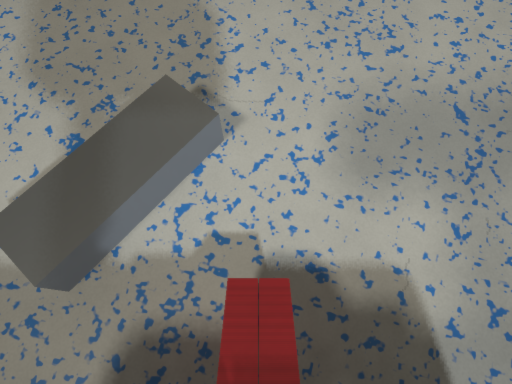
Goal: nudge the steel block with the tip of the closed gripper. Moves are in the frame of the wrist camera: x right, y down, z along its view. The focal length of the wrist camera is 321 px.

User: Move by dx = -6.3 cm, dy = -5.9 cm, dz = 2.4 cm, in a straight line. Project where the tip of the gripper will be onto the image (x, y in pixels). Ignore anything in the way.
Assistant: [83, 115]

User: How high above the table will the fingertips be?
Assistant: 1.3 cm

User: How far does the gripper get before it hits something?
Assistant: About 4.3 cm

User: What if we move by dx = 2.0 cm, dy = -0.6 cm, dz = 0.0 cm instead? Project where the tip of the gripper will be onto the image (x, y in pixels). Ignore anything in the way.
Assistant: [328, 283]
